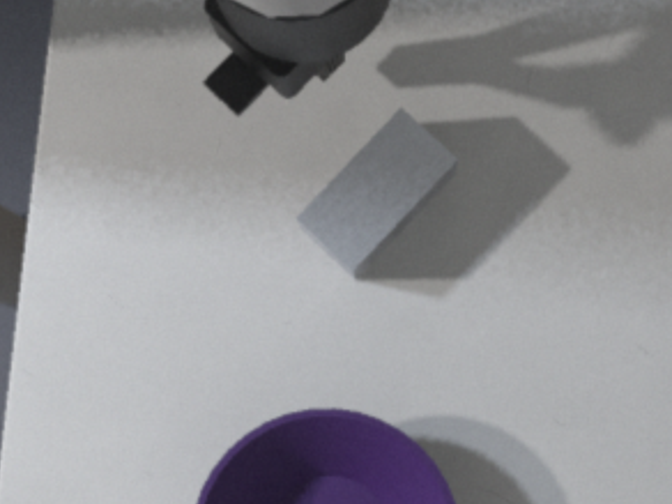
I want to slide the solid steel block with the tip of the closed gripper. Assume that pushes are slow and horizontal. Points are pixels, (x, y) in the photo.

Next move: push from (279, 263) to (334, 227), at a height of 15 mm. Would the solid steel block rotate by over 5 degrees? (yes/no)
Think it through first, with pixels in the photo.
In the photo, it goes mostly right.
The center of mass is at (377, 195).
The push's line passes through the center of mass.
Pushing right, through the center of mass, slides it with almost no turn.
Answer: no
